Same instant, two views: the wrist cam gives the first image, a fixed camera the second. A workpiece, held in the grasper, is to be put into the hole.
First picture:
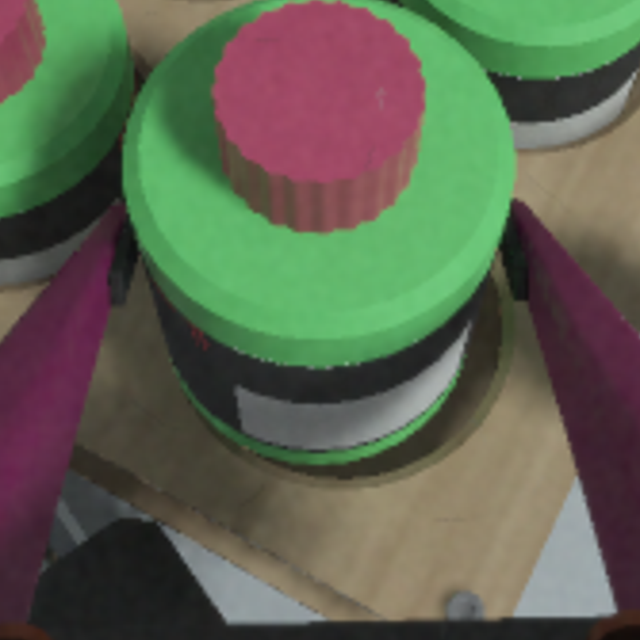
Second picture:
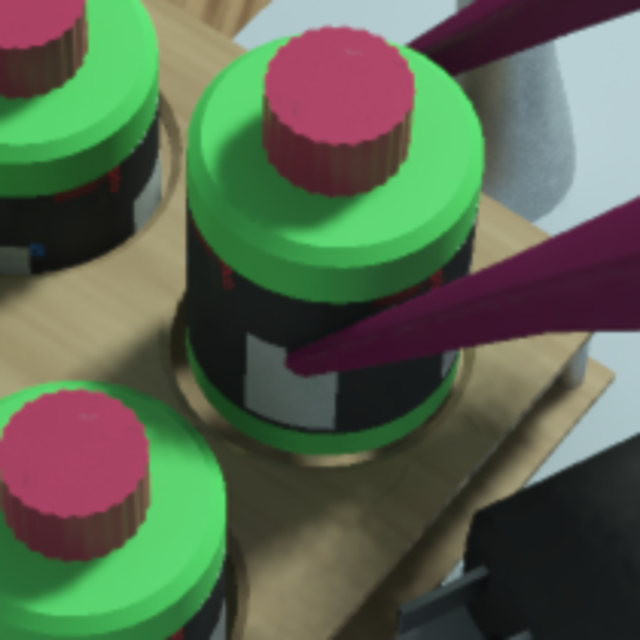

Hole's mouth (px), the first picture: [342, 315]
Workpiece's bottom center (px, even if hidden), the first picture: [318, 317]
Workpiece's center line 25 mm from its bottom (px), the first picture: [318, 246]
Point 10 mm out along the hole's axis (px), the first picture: [343, 289]
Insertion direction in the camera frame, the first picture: [-0.01, 0.50, 0.86]
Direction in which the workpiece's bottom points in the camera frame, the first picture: [-0.02, 0.50, 0.87]
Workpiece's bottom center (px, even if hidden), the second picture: [323, 347]
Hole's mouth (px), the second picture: [317, 337]
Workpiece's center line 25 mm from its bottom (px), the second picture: [329, 251]
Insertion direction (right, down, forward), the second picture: [-0.06, 0.54, 0.84]
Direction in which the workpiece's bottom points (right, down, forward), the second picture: [-0.07, 0.55, 0.83]
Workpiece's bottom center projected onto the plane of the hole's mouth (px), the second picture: [322, 356]
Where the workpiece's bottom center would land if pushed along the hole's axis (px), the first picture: [318, 324]
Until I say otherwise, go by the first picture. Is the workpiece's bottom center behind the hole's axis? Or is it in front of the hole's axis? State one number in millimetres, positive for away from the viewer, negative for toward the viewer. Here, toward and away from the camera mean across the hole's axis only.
-1.3
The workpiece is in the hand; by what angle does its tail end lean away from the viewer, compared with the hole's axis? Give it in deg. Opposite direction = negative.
-0.4
